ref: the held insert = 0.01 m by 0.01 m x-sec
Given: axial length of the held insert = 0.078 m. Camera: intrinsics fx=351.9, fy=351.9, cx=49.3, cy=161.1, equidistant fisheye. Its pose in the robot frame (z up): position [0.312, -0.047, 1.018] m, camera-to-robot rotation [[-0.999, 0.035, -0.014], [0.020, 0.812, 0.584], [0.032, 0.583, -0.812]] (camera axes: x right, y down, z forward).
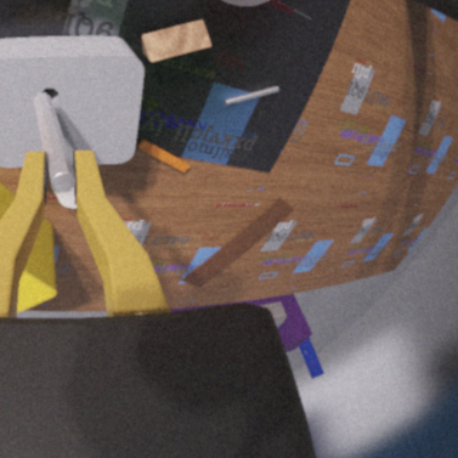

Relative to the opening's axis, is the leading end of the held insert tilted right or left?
left
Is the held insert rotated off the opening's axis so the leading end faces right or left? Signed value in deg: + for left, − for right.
5
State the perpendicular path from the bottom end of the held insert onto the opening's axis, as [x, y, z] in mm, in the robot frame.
[-4.8, 2.0, 0.0]
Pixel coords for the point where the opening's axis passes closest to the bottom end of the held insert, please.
[50, 103]
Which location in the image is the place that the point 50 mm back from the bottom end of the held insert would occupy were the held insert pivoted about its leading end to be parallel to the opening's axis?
[43, 147]
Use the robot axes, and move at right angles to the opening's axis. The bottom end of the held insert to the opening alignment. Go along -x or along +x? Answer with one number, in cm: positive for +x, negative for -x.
-0.48
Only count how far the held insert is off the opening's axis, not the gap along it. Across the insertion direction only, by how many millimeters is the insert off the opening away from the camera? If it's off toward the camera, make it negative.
-2.1 mm
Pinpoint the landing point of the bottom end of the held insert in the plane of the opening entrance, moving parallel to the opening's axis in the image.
[42, 93]
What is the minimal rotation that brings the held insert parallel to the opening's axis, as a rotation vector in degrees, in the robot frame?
[-1, 5, 0]
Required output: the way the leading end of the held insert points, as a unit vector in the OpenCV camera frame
[-0.13, -0.57, 0.81]
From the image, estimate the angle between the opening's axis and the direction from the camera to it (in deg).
25 degrees
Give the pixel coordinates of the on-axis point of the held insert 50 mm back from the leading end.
[53, 145]
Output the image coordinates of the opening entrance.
[49, 95]
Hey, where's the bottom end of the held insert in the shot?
[42, 100]
